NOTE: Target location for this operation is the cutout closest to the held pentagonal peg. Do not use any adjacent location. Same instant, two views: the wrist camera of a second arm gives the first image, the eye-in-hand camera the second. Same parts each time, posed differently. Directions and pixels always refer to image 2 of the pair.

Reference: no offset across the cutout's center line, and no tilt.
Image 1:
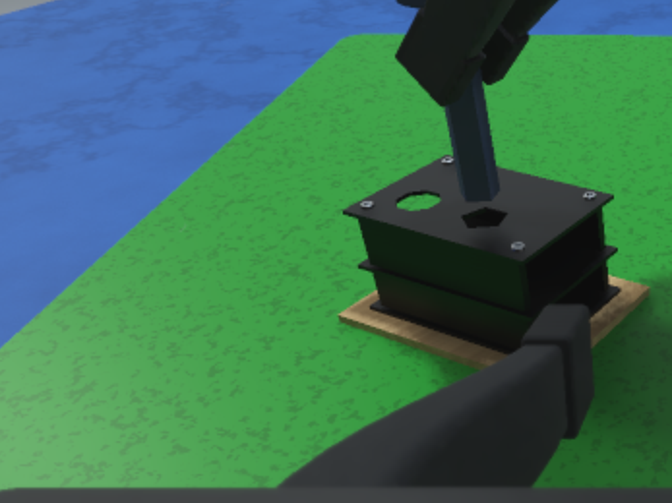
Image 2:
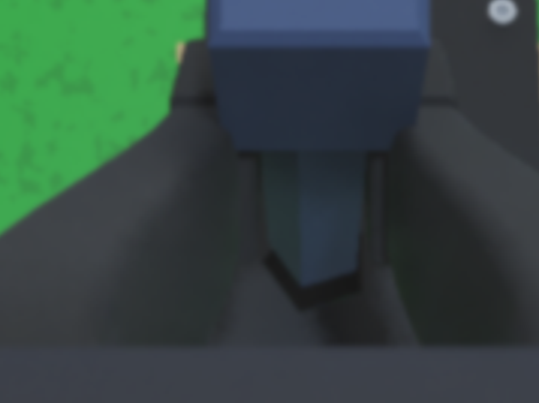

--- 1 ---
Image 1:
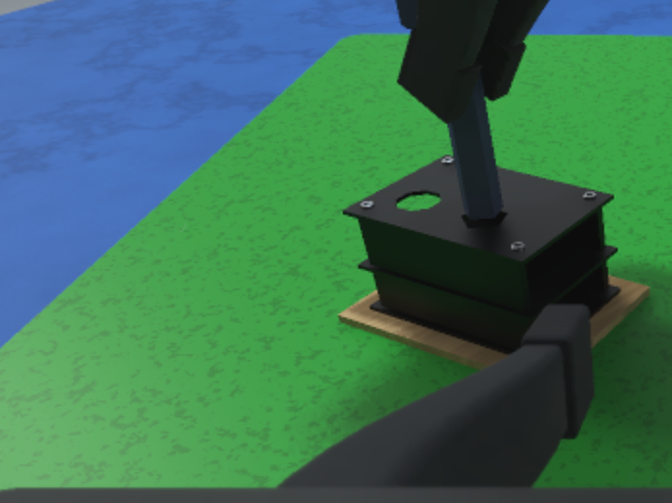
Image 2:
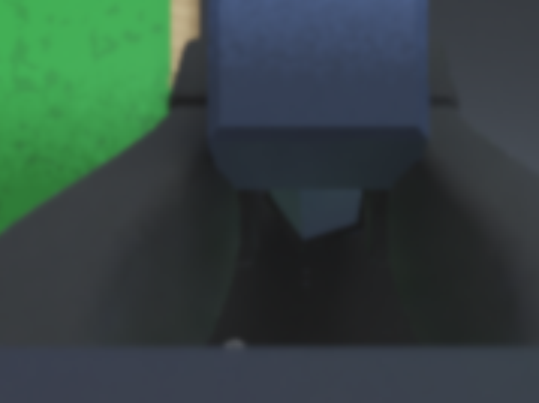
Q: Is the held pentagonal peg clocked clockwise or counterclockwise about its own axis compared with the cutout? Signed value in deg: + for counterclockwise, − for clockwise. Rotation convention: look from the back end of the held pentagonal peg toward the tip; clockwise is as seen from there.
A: 0.0
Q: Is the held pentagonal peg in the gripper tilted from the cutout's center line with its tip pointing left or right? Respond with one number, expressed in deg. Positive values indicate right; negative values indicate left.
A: 0.2
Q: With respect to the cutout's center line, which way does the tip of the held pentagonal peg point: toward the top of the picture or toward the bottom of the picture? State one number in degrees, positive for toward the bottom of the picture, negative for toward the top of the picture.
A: 0.1
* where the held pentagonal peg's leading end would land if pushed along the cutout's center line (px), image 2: (317, 197)
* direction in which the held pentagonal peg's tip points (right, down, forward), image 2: [0.00, 0.20, 0.98]

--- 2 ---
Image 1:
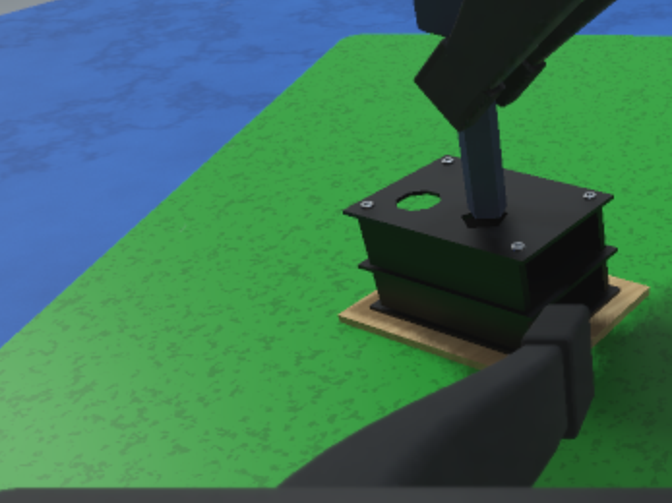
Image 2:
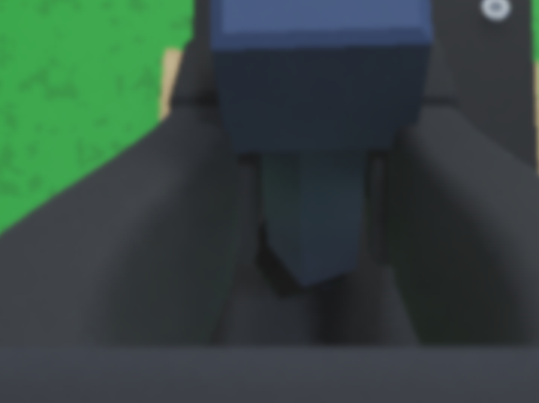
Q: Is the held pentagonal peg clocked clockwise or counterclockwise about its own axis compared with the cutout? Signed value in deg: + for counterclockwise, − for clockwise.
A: 3.3
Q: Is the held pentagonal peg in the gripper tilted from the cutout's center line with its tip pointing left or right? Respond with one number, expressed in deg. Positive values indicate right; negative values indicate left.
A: 1.0
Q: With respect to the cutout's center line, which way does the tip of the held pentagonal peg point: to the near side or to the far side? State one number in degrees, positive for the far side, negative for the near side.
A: 4.6
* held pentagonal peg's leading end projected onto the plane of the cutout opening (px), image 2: (315, 248)
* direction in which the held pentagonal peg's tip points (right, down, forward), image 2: [0.00, 0.36, 0.93]

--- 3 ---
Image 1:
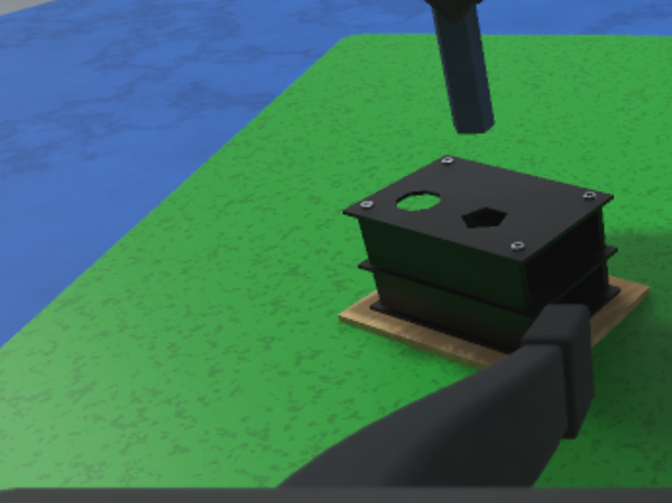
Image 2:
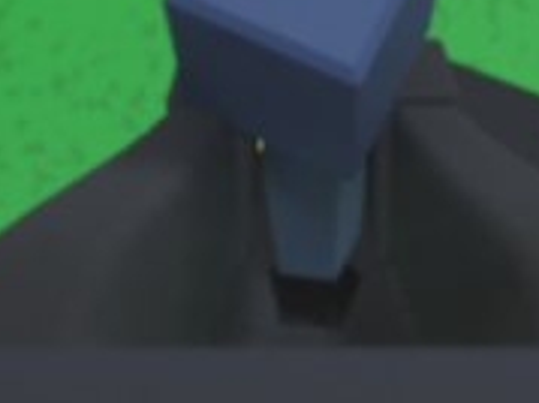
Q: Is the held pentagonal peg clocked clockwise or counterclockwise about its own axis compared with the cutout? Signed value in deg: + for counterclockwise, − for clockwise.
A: -2.8
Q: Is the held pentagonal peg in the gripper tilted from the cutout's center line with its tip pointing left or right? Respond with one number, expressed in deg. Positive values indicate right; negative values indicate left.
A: 0.0
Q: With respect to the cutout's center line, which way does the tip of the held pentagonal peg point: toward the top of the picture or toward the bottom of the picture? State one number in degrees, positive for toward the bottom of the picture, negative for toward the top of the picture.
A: 0.0
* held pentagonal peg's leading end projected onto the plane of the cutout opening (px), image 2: (313, 296)
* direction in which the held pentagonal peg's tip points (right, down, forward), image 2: [0.01, 0.35, 0.94]
